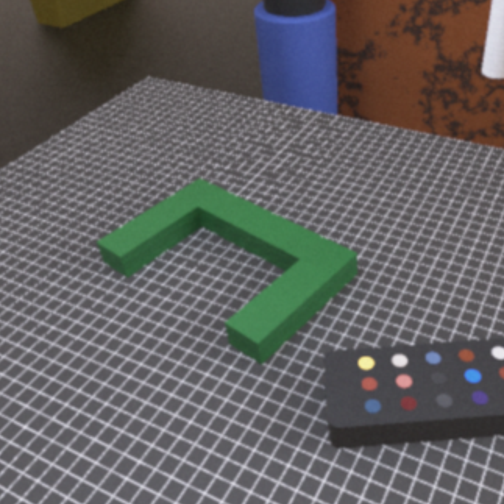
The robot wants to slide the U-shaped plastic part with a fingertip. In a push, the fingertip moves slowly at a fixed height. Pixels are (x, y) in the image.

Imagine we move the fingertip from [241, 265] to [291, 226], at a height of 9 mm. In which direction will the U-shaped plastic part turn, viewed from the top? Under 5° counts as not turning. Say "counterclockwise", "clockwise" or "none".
counterclockwise
